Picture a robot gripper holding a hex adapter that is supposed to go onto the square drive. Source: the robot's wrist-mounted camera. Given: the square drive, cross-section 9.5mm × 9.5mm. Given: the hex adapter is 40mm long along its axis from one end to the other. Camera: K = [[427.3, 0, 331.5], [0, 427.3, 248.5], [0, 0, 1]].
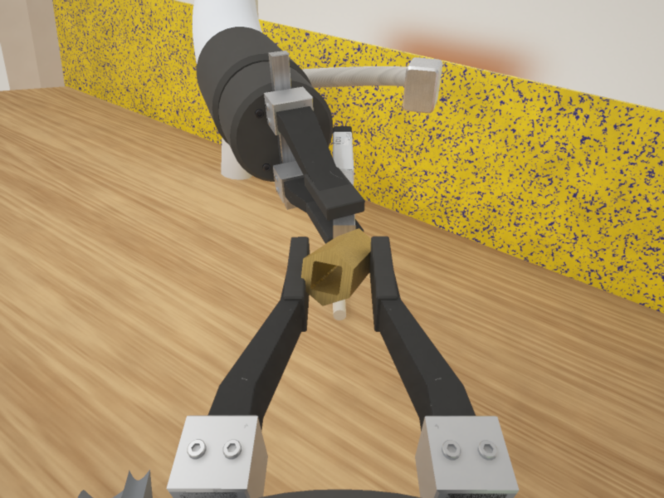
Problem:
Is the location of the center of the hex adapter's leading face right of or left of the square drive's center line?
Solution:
Right
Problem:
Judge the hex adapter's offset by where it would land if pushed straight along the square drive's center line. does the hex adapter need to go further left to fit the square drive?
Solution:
yes
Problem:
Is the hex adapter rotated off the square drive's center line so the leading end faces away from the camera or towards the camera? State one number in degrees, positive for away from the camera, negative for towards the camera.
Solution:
28.9
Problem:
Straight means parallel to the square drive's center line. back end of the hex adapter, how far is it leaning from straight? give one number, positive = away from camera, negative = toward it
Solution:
-28.9°
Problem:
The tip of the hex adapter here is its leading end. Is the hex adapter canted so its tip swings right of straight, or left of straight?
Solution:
Right
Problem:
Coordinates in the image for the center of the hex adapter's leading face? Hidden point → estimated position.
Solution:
(355, 251)
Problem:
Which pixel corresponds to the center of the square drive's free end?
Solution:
(344, 233)
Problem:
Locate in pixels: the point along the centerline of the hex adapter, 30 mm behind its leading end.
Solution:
(334, 270)
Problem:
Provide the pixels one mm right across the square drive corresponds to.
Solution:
2.3
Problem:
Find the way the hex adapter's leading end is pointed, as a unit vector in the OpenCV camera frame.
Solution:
[0.29, -0.21, 0.93]
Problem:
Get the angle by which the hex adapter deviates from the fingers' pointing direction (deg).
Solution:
32.2 degrees
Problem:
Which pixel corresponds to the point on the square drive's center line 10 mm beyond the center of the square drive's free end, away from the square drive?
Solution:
(344, 249)
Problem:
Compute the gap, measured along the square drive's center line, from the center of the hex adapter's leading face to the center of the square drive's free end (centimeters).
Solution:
1.16 cm
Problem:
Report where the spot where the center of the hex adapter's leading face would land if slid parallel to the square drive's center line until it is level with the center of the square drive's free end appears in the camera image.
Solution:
(354, 233)
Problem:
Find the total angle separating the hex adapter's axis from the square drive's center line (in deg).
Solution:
32.2 degrees
